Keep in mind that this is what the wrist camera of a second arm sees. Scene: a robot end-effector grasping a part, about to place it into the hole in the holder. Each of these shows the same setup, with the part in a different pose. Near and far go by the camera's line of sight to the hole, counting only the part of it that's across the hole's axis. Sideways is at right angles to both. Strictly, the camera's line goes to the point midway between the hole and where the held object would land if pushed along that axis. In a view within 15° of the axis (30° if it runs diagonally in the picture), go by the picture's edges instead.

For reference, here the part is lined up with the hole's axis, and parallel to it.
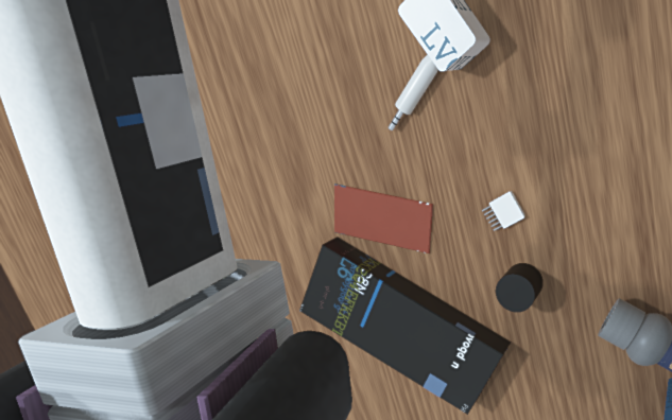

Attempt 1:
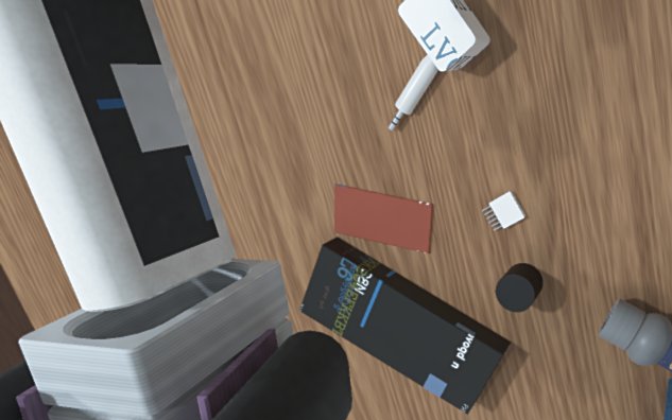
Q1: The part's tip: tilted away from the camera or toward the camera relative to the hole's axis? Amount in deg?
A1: 7.8° toward

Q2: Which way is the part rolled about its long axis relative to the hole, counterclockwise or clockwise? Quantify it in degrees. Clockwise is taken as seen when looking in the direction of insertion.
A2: 0.0°

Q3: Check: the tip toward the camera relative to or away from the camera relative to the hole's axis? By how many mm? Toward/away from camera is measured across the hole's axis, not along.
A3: 2.8 mm away

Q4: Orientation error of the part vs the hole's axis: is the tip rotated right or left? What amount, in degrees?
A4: 4.7° right
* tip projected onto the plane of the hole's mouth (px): (170, 288)
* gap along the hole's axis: 1.3 mm

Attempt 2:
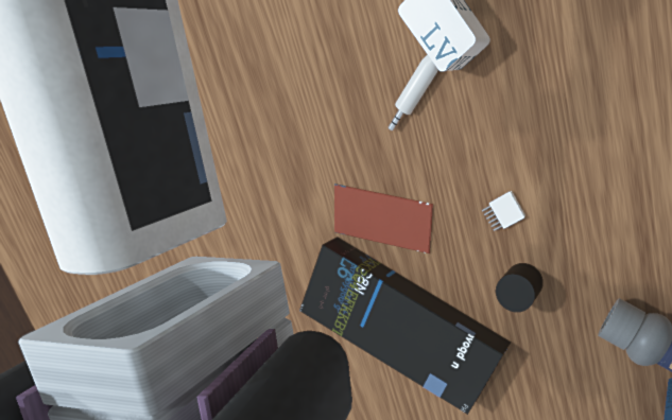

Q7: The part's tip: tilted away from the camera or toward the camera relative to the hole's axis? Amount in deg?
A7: 0.1° away

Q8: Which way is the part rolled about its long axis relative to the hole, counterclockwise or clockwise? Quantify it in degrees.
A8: 0.0°

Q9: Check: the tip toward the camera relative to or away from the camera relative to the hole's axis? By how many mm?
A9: 0.1 mm toward

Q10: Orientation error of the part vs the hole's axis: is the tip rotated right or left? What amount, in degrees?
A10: 0.2° right
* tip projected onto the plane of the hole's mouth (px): (167, 294)
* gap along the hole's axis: 9.0 mm

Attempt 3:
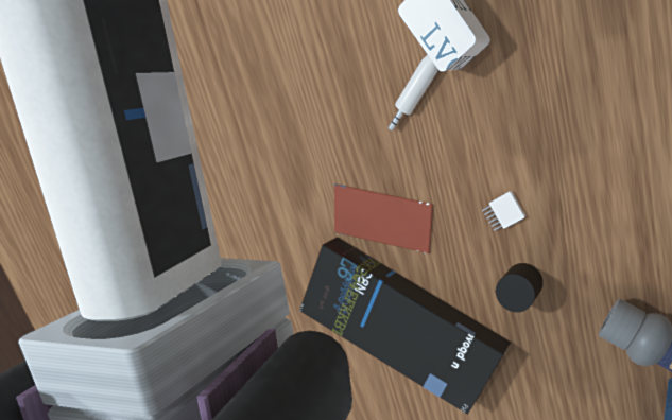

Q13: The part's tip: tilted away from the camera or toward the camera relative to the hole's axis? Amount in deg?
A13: 1.2° toward

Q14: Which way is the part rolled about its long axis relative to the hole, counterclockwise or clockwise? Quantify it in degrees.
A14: 10.2° counterclockwise

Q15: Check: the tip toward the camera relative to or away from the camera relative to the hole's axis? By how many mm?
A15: 2.3 mm away

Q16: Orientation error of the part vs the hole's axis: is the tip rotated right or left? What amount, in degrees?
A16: 1.1° left
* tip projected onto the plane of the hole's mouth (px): (160, 291)
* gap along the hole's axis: 0.6 mm
